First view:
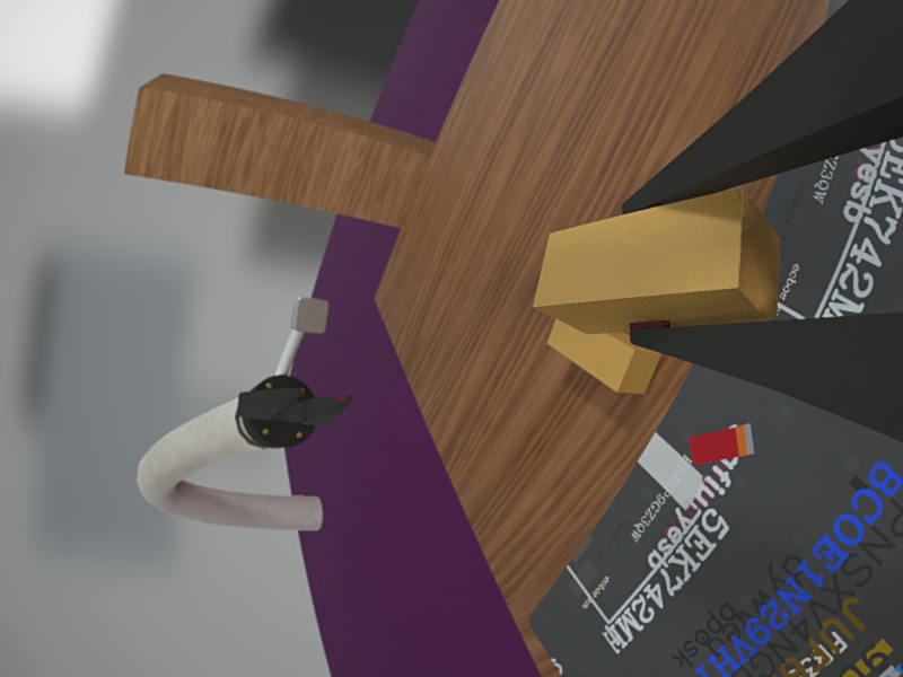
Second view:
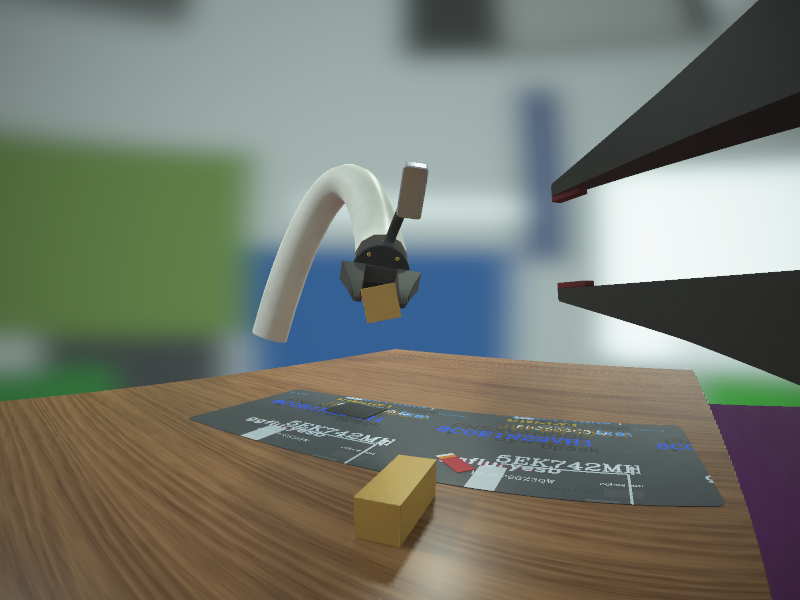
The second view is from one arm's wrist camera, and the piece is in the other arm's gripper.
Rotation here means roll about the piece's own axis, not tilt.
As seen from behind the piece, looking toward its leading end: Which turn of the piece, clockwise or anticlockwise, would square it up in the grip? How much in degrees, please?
20° anticlockwise

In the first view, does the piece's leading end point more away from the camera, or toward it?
Away

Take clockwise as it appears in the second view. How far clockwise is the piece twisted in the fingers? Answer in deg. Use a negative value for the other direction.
-20

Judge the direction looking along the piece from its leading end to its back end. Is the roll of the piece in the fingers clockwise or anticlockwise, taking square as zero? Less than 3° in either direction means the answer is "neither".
Anticlockwise
